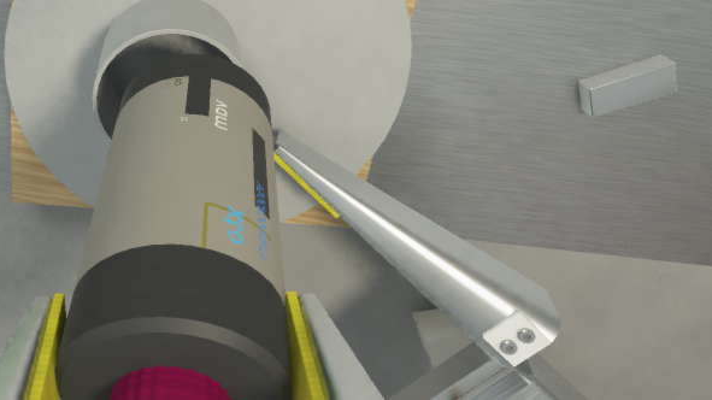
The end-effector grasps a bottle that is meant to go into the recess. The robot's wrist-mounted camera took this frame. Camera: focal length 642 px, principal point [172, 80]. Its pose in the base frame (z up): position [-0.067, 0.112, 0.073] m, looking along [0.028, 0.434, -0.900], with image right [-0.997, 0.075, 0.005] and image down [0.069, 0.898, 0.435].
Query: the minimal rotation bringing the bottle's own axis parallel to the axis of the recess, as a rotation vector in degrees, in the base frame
[8, -5, 0]

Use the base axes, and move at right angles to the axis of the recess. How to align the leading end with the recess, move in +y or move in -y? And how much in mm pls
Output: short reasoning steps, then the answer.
Move right ≈ -8.3 mm, along [-1.00, 0.03, 0.00]
Move away from the camera ≈ 0.2 mm, along [0.03, 1.00, 0.00]
y: -8.3 × 0.03 + 0.2 × 1.0 = 0.0 mm
Answer: 0.0 mm

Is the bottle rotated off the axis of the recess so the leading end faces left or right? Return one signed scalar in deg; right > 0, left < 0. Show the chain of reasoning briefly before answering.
Leading end at [195, 114]
50 mm back along its center line: [186, 220]
If it were straight, that would be at [201, 201]
The difference has a component of 16.2 px left
At about 3.57 px/mm, that's 16.2 / 3.57 = 4.5 mm
Its rear end leans asin(4.5 / 50) = 5° that way, so its leading end points right
Answer: +5

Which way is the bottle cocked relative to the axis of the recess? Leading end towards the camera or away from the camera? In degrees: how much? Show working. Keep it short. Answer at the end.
Leading end at [195, 114]
50 mm back along its center line: [186, 220]
If it were straight, that would be at [201, 201]
The difference has a component of 19.3 px away from the camera
At about 2.9 px/mm, that's 19.3 / 2.9 = 6.7 mm
Its rear end leans asin(6.7 / 50) = 8° that way, so its leading end points towards the camera
Answer: towards, 8 degrees

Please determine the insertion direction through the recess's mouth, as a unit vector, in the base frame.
[0.00, 0.00, -1.00]

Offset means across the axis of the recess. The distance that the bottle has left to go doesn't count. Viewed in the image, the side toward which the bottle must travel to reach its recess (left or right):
Left

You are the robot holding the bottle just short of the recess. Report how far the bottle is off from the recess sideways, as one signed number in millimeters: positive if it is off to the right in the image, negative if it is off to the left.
+8.3 mm
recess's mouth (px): [171, 103]
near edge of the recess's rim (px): [167, 33]
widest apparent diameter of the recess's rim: 149 px
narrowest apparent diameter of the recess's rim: 131 px
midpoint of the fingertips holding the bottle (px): [175, 319]
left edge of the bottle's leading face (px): [127, 113]
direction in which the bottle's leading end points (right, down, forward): [0.08, -0.55, 0.83]

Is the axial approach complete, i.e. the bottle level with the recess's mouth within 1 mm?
no
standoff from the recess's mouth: 9.4 mm
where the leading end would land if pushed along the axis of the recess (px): [194, 102]
